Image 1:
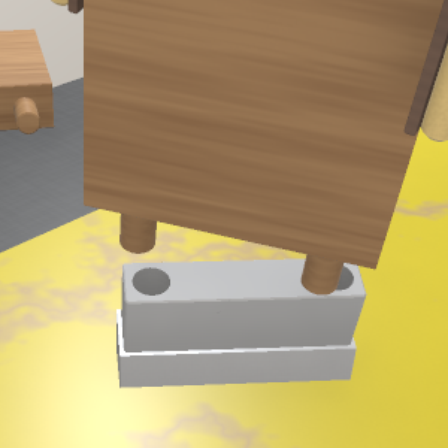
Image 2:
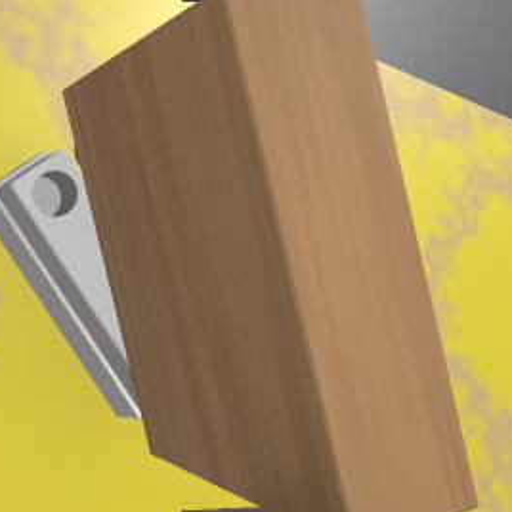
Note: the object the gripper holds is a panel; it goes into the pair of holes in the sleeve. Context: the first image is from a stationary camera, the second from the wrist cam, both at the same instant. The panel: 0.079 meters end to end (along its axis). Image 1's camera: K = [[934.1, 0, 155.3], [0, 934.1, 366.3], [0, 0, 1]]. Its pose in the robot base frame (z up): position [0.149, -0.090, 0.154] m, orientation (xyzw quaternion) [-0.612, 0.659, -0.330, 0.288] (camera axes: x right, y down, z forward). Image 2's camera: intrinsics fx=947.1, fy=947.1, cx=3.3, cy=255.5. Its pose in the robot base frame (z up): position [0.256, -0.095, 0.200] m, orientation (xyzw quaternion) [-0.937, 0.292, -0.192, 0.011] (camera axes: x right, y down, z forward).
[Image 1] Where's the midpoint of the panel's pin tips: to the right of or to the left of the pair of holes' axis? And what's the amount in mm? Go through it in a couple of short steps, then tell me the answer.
Leading end at (226, 263), pair of holes at (243, 279)
Gap along the axis ≈ 2.4 mm
Pushed straight in, it lands at (225, 270)
Its miss has a component of 19.2 px to the left
Scale that way ≈ 4.08 px/mm
Offset = 19.2 / 4.08 = 4.7 mm
So: 4.7 mm left

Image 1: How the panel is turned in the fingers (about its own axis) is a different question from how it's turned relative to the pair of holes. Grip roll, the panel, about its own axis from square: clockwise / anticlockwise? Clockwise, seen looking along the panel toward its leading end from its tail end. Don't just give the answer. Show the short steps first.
Across its leading end, its midline runs from (120, 239) to (336, 288)
Square in the fingers, that would run from (131, 224) to (329, 305)
So it's rolled about 14° anticlockwise
So: anticlockwise

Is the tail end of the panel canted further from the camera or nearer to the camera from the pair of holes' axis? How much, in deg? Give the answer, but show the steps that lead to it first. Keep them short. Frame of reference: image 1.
If it were straight, the panel would be seen about 45° from end-on
It's seen about 49° from end-on
Its tail end leans 49 - 45 = 4° further from the camera, so its leading end points nearer to the camera
So: 4° further

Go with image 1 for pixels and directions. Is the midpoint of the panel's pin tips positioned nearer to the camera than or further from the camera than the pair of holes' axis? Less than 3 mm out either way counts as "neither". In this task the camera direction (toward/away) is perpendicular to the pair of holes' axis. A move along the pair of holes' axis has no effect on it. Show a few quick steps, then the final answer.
Image 1: leading end at (226, 263), pair of holes at (243, 279)
Image 2: leading end at (121, 262), pair of holes at (116, 288)
Let g be the gap along the axis, d the offset away from image 1's camera, and s the offset to the right in image 1
s ≈ -4.7 mm
In image 1 it looks 3.1 mm out along the axis: 0.7 g + 0.72 d + 0.01 s = 3.1
In image 2 it looks 0.3 mm out along the axis: 0.28 g + 0.86 d + 0.43 s = 0.3
Solving: g = 2.6 mm, d = 1.9 mm
So: neither

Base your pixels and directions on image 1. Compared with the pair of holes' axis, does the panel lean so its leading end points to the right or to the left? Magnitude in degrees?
0°

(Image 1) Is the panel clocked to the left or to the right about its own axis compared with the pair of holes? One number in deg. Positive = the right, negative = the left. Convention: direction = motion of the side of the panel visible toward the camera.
-20

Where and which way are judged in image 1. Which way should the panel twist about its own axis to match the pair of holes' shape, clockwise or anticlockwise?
anticlockwise
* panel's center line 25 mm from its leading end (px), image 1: (239, 180)
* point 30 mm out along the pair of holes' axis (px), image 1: (260, 184)
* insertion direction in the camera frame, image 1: [-0.04, 0.62, 0.78]
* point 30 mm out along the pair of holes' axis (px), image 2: (166, 293)
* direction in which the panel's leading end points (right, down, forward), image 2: [-0.23, 0.02, 0.97]
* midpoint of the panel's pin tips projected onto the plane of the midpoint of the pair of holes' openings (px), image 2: (118, 262)

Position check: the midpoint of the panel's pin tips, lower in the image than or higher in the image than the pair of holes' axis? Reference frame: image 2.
higher

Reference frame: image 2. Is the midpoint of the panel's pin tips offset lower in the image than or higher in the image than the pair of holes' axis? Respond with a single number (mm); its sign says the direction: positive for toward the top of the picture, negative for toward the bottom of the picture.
5.1
